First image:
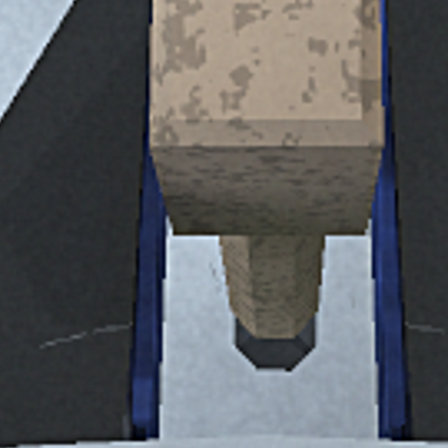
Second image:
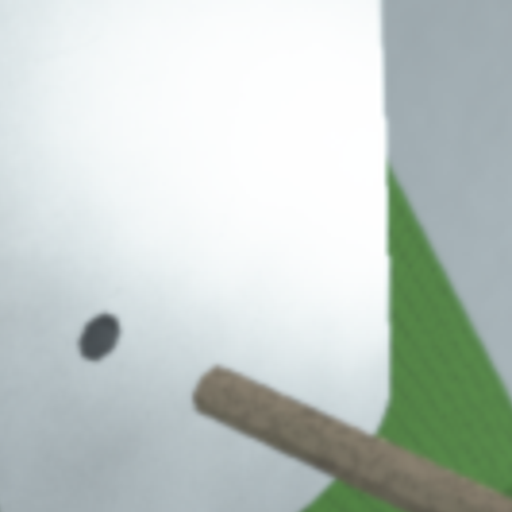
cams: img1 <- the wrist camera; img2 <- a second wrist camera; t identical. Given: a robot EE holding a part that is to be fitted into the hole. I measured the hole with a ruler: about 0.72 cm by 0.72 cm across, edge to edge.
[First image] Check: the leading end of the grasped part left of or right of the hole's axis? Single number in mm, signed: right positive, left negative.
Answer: -0.1
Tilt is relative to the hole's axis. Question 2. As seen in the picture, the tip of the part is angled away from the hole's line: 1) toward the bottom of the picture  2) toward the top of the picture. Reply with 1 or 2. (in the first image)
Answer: 2
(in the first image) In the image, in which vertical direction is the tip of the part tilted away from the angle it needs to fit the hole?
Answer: Up
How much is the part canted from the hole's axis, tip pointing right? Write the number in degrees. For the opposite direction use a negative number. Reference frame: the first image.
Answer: 0
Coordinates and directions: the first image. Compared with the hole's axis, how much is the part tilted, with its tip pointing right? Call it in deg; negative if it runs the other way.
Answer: 0
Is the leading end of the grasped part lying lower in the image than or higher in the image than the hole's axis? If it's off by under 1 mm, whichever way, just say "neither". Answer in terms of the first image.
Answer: neither
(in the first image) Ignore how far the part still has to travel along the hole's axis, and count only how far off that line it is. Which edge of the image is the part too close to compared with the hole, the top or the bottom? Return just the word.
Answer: bottom
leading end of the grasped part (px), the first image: [274, 292]
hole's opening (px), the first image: [275, 327]
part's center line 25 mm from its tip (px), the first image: [272, 241]
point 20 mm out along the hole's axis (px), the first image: [275, 286]
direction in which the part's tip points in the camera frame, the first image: [0.01, 0.41, 0.91]
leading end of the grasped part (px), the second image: [212, 389]
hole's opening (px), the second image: [100, 337]
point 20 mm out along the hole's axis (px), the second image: [211, 386]
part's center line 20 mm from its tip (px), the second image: [328, 444]
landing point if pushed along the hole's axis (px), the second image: [96, 338]
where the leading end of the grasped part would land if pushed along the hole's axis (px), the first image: [273, 334]
